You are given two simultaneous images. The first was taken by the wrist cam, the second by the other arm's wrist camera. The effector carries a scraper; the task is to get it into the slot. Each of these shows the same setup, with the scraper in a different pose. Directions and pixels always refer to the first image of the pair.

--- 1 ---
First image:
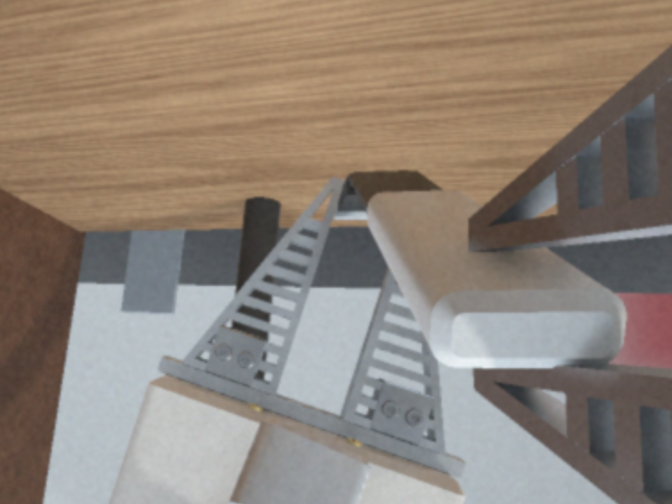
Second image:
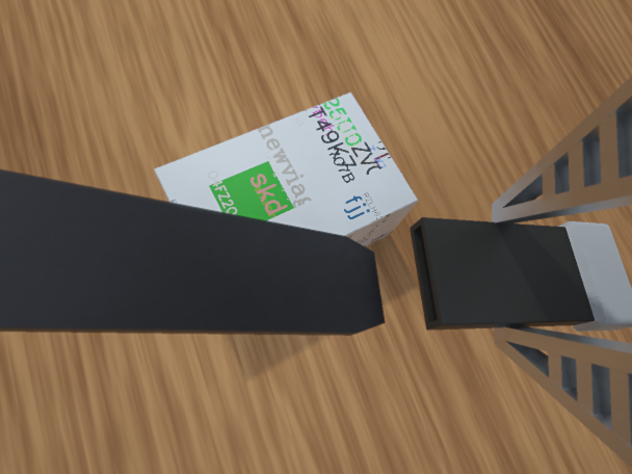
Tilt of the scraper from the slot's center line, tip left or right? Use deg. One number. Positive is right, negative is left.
+1
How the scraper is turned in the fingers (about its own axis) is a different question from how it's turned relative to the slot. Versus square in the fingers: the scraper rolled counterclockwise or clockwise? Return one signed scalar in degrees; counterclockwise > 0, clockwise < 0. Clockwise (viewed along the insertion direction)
0
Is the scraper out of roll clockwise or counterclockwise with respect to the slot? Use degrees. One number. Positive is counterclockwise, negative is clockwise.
+1
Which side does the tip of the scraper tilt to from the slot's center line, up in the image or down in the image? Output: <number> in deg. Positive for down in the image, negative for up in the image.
-18
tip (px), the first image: [379, 172]
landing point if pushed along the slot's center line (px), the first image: [375, 178]

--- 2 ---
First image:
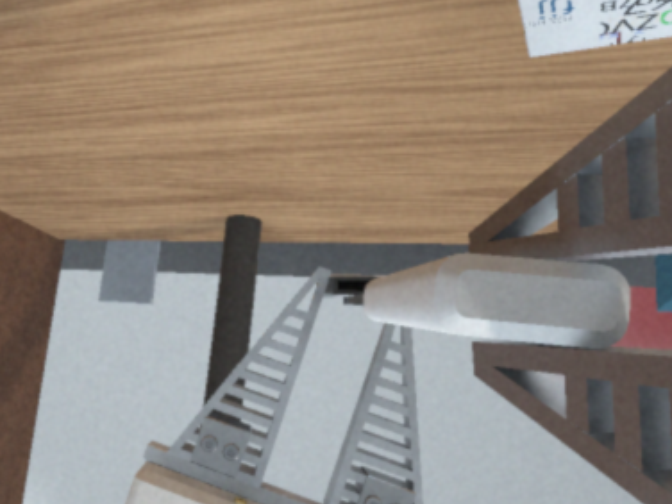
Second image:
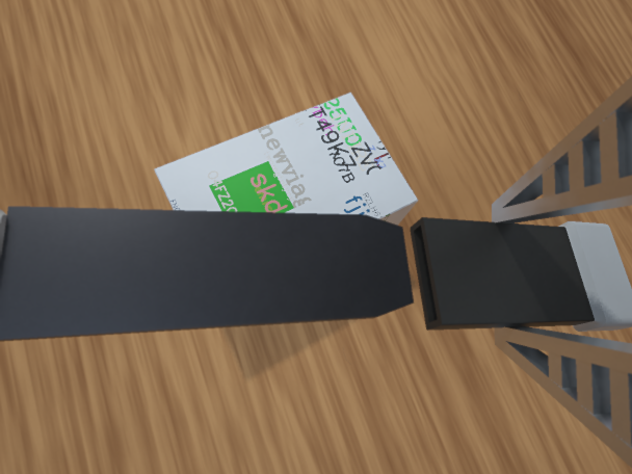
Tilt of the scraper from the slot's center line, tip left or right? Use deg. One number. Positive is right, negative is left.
+2
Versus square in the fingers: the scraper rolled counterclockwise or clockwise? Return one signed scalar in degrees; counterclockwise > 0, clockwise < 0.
-6
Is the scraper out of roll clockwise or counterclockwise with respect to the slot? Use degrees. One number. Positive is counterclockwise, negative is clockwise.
-4
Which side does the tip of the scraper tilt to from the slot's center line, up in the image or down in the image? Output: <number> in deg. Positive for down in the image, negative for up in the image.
+1
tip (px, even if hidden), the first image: [373, 303]
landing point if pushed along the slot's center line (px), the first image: [369, 303]

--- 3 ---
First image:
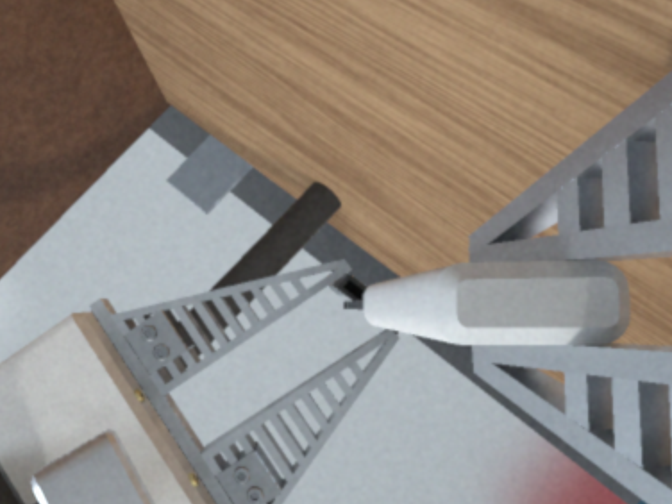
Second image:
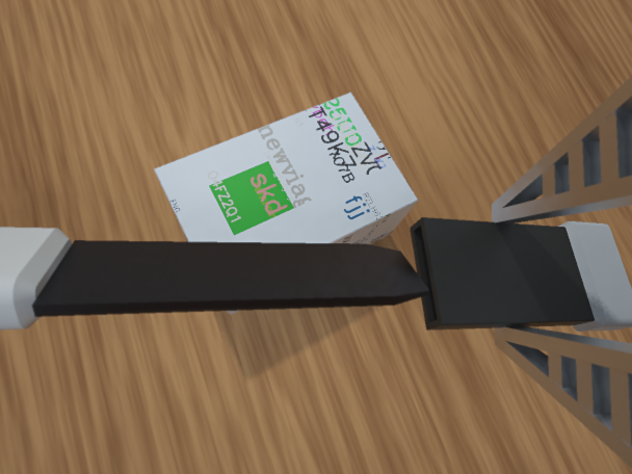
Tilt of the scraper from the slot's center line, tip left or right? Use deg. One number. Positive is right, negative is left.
-2
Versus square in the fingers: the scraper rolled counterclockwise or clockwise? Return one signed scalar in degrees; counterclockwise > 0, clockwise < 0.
0
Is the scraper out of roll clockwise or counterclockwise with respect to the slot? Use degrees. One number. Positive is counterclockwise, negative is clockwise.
+39
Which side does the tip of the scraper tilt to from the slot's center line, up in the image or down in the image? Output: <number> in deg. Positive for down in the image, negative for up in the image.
+3
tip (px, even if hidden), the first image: [373, 304]
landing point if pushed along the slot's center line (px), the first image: [372, 304]

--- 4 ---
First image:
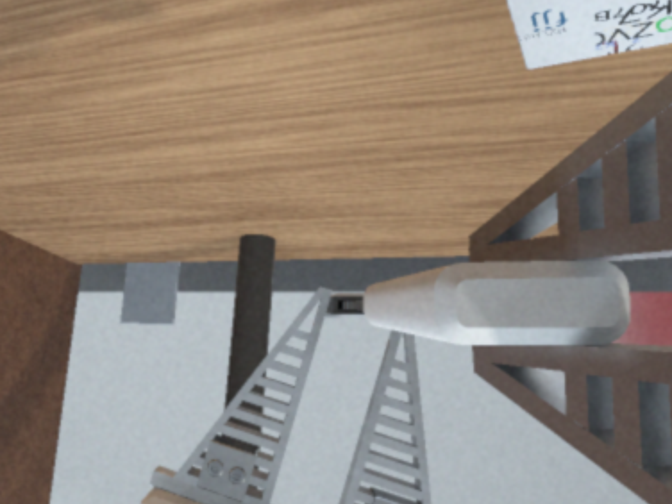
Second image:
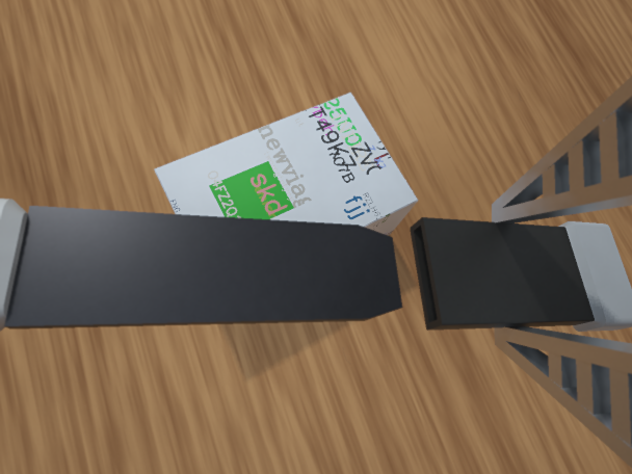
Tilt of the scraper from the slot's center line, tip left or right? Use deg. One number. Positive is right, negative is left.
0
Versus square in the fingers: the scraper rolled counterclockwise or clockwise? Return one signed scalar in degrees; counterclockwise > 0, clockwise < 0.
0
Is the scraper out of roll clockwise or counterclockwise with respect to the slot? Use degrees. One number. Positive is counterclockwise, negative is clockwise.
0
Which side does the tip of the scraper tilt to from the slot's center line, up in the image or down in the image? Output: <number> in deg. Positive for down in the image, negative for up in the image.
0
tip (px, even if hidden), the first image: [373, 304]
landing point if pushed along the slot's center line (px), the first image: [370, 304]

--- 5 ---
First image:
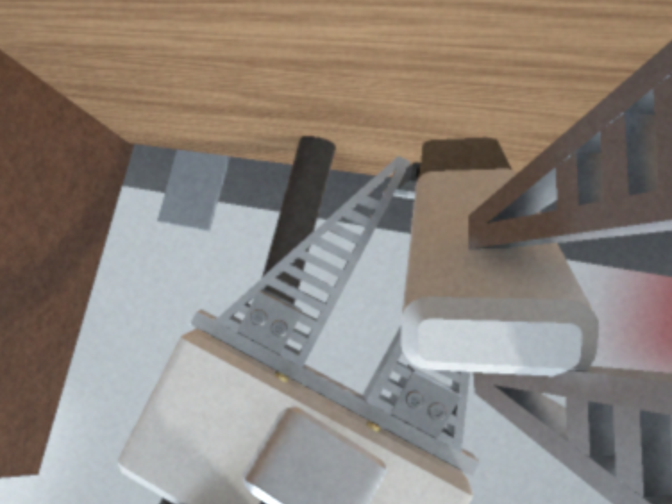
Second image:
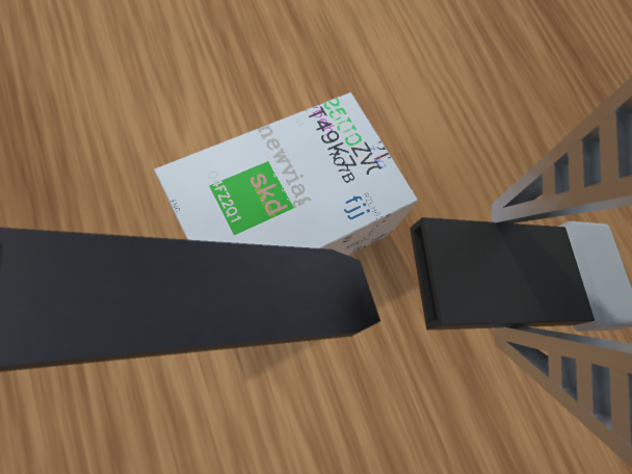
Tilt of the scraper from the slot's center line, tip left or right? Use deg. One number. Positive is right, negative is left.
+8
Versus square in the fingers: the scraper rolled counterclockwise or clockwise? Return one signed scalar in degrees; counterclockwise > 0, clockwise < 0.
-2
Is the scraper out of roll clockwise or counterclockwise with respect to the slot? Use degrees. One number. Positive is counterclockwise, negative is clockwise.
+11
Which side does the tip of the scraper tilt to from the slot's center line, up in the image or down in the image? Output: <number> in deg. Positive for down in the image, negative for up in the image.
-17
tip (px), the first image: [458, 140]
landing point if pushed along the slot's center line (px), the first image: [452, 144]

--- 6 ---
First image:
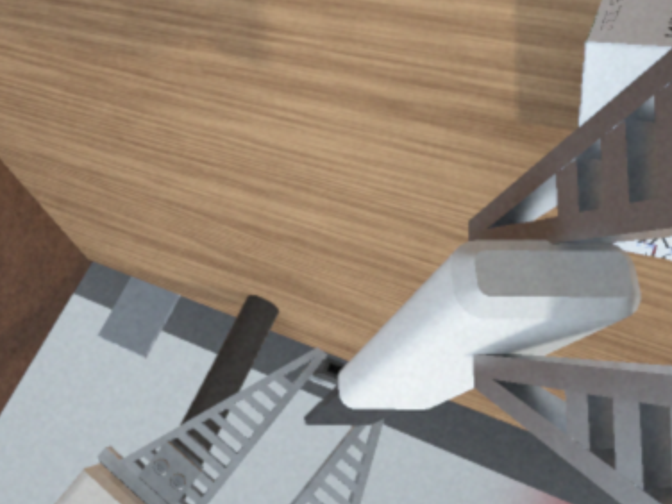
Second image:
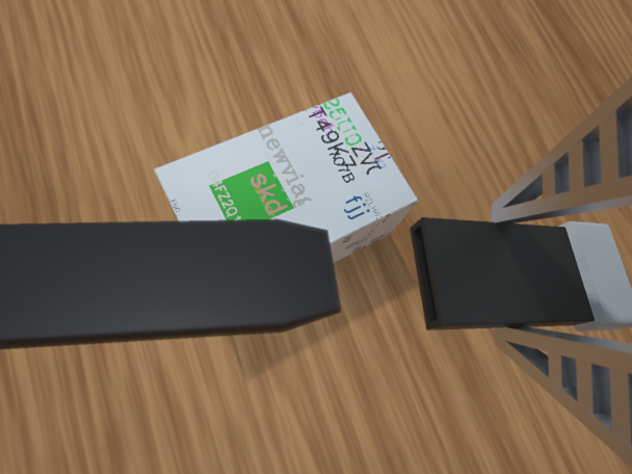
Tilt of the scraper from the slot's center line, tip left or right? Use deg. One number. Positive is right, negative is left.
-4
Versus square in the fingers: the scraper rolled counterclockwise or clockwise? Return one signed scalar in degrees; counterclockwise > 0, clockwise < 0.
-1
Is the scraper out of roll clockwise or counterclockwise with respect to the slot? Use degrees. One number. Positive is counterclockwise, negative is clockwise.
+22
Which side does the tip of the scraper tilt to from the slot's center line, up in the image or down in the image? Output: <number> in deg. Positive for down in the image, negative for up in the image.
+9
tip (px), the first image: [333, 423]
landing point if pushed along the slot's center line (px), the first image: [324, 419]
